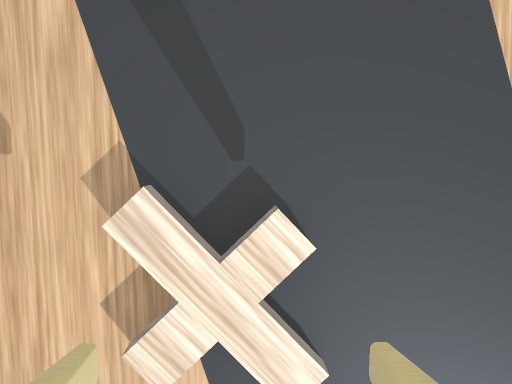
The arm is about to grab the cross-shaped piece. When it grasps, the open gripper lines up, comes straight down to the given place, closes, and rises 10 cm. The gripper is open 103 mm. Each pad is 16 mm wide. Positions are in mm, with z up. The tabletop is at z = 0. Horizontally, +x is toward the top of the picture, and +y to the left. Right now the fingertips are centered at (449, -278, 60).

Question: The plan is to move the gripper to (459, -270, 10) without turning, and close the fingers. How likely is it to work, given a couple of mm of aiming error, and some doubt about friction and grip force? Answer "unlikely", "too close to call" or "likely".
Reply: likely

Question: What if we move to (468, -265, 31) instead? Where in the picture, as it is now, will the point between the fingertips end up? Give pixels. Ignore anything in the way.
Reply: (208, 287)

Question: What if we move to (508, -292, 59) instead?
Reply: (273, 206)
